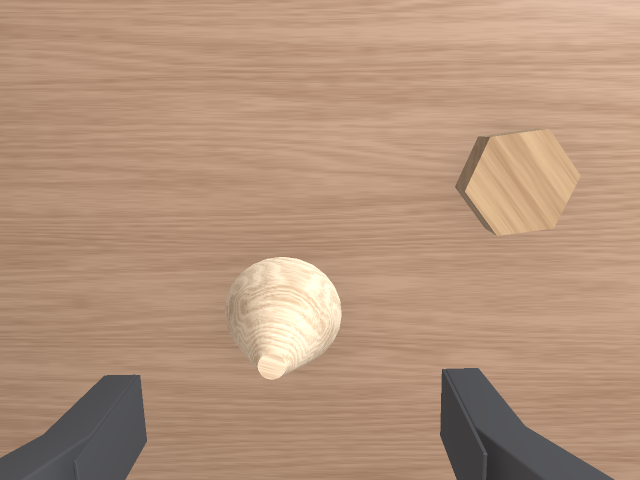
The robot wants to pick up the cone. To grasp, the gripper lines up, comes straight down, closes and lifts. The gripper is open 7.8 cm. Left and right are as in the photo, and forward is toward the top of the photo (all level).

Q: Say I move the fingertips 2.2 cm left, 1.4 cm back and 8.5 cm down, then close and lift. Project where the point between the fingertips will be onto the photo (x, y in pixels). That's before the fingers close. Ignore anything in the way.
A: (251, 331)

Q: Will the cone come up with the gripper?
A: Yes

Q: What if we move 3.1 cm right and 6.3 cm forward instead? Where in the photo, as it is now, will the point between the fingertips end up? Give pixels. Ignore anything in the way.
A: (419, 164)

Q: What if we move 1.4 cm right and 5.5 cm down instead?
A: (339, 327)
